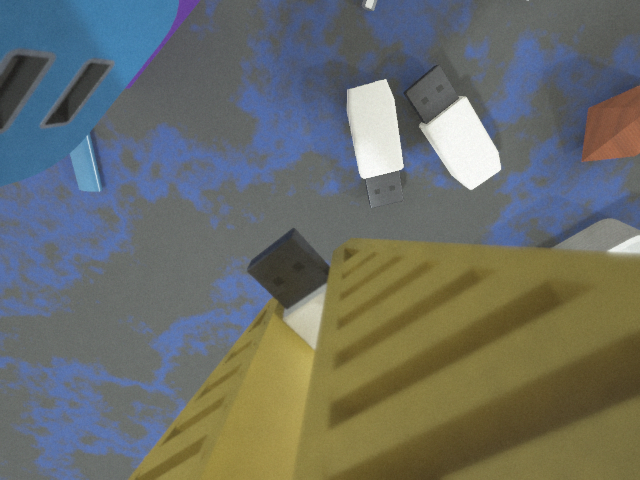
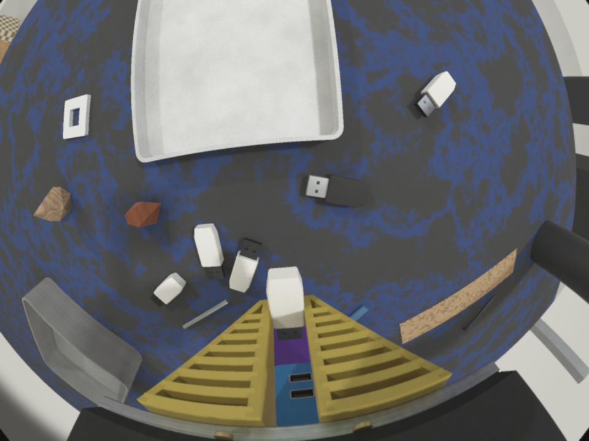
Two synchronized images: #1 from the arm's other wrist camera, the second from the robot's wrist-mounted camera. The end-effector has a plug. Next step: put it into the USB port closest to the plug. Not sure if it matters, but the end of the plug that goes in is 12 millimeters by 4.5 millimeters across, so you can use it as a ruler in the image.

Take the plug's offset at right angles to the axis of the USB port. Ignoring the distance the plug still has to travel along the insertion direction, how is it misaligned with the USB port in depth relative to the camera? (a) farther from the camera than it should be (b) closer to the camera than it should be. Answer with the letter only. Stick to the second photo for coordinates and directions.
a
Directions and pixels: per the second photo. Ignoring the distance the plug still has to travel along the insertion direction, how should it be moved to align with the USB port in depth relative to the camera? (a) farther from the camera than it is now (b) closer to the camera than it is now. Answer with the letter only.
b
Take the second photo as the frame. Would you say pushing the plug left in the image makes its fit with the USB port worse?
Yes
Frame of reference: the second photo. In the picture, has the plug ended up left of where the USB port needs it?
Yes
